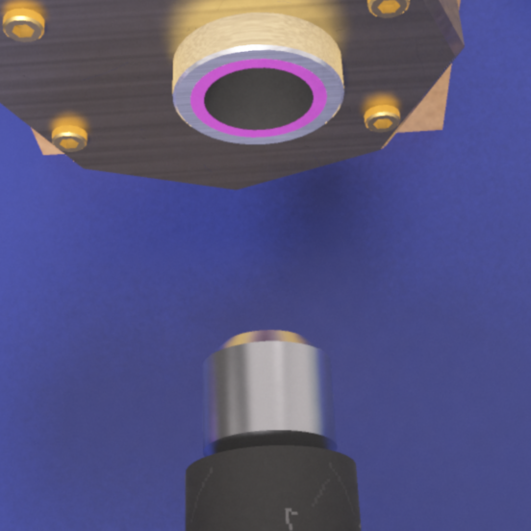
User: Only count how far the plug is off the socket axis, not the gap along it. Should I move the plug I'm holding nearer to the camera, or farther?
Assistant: I should move it farther.
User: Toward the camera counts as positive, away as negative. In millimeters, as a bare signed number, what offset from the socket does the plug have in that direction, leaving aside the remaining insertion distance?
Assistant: 4.8
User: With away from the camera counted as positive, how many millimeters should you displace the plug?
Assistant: 4.8 mm
